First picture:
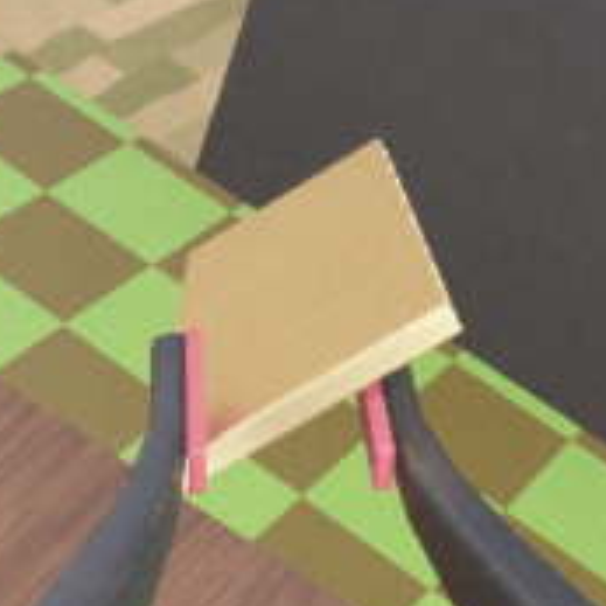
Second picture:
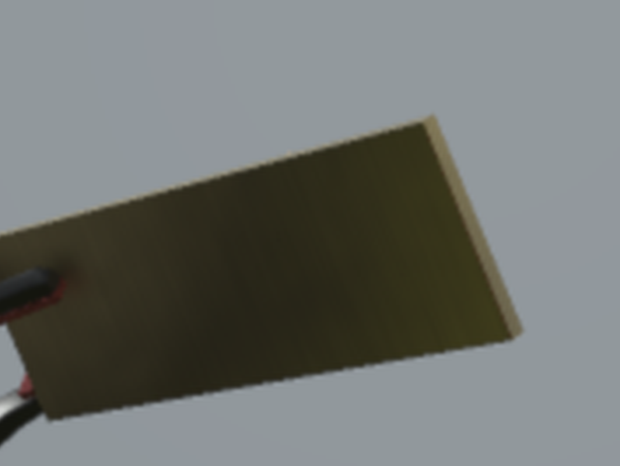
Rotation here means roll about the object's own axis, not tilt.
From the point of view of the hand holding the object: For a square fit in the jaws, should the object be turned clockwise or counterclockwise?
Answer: Clockwise
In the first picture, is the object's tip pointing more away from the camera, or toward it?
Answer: Away
